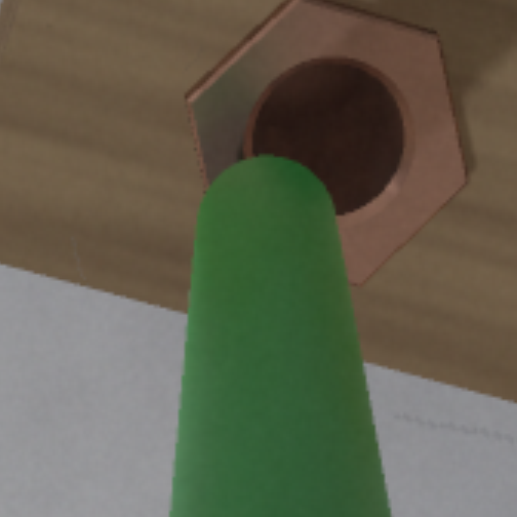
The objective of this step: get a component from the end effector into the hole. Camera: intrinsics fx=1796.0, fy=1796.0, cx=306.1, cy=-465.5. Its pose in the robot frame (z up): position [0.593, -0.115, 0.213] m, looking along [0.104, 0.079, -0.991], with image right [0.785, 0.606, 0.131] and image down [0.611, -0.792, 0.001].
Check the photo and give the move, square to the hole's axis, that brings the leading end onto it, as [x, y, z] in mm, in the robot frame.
[2.9, 7.9, 0.0]
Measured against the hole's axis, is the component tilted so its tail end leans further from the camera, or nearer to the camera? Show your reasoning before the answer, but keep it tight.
If it were straight, the component would be seen about 22° from end-on
It's seen about 15° from end-on
Its tail end leans 22 - 15 = 7° nearer to the camera, so its leading end points further from the camera
=> Nearer
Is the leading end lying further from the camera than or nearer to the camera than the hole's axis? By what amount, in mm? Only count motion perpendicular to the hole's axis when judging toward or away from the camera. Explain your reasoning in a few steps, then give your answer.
Leading end at (266, 228), hole at (330, 143)
Gap along the axis ≈ 8.6 mm
Pushed straight in, it lands at (256, 193)
Its miss has a component of 19.8 px further from the camera
Scale that way ≈ 10.27 px/mm
Offset = 19.8 / 10.27 = 1.9 mm
=> 1.9 mm further
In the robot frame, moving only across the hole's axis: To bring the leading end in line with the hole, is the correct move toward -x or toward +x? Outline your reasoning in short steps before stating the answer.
Move to the right ≈ 8.2 mm, along [0.55, 0.84, 0.00]
Move further from the camera ≈ -1.9 mm, along [0.84, -0.55, 0.00]
x: 8.2 × 0.55 + -1.9 × 0.84 = 2.9 mm
=> +x
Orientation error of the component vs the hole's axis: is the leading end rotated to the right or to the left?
Right
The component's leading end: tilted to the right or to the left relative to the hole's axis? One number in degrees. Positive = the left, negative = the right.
-3
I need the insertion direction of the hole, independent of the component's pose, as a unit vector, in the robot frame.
[0.00, 0.00, -1.00]
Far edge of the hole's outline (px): (355, 214)
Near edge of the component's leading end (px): (243, 160)
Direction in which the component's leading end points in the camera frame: [-0.04, 0.10, 0.99]
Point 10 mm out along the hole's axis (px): (346, 180)
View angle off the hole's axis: 20°
